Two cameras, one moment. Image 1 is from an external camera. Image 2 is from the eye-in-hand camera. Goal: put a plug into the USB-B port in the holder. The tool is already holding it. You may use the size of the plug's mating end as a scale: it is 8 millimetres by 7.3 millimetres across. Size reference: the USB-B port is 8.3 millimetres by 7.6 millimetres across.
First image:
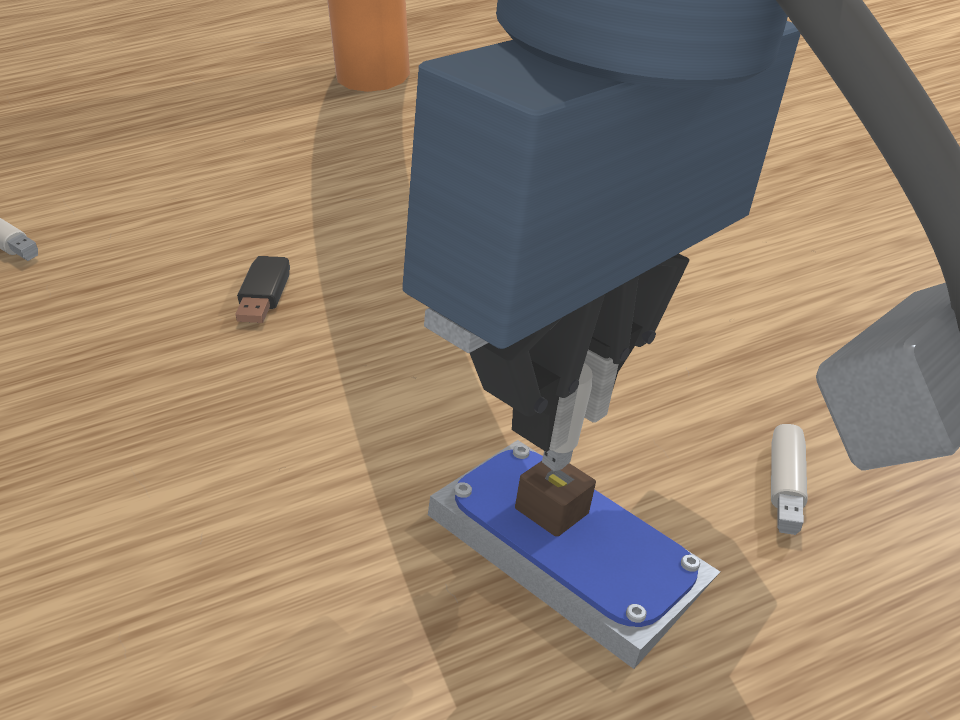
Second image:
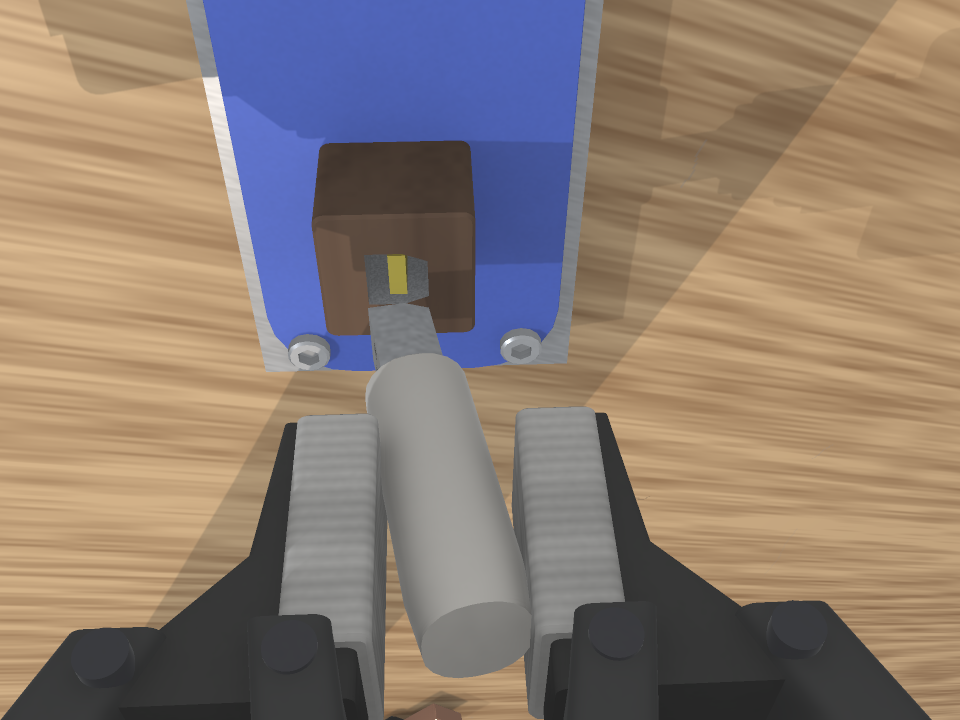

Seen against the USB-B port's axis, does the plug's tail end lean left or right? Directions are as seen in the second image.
Right
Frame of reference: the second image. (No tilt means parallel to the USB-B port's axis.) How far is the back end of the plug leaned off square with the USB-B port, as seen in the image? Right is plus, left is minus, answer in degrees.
9.0°
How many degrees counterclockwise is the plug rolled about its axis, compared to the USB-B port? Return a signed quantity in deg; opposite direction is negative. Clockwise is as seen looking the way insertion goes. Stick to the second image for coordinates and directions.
0.2
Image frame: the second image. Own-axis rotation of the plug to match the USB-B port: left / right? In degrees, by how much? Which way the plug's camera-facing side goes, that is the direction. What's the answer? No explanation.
Right, 0.2°
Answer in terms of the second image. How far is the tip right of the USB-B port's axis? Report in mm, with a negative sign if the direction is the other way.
0.4
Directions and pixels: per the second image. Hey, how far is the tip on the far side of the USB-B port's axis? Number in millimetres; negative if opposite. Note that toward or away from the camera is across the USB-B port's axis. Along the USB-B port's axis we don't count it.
2.6
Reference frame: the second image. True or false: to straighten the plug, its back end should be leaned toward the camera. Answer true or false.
false
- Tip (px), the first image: [554, 461]
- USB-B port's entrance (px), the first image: [558, 478]
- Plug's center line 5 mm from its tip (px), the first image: [556, 452]
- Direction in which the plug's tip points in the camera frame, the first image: [-0.08, 0.69, 0.72]
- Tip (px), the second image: [400, 328]
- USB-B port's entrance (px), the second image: [397, 279]
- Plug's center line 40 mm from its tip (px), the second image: [465, 588]
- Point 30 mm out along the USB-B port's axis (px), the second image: [394, 474]
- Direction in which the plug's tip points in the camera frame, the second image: [-0.21, -0.63, 0.75]
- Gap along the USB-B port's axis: 6.0 mm
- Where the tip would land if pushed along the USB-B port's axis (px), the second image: [400, 295]
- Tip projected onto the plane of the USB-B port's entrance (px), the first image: [552, 474]
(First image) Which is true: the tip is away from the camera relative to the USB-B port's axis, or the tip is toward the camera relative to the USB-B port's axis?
Away
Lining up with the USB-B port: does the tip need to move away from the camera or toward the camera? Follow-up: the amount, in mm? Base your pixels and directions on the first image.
Toward, 1.2 mm
